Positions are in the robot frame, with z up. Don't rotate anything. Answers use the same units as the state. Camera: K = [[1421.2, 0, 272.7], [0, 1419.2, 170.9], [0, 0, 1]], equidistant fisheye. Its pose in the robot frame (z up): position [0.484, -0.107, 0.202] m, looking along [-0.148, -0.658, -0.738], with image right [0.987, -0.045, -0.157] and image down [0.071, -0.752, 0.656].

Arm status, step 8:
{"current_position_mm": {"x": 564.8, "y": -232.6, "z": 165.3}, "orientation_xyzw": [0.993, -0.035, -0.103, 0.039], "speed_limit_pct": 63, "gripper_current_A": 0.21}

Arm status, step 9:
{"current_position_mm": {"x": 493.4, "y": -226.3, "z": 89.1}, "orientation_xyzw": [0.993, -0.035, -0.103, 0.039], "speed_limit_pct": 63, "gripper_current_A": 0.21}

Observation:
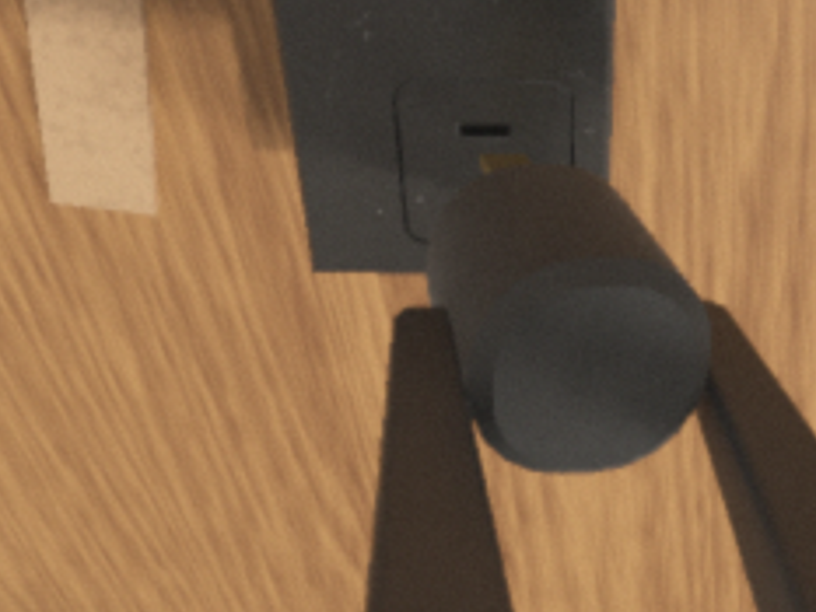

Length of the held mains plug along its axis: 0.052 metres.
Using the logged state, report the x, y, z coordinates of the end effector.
{"x": 493.4, "y": -226.3, "z": 89.1}
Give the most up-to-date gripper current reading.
0.21 A
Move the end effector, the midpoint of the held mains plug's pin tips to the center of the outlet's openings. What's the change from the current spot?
{"x": -2.1, "y": -1.7, "z": -9.1}
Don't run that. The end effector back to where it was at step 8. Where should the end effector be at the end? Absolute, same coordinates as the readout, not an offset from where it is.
{"x": 564.8, "y": -232.6, "z": 165.3}
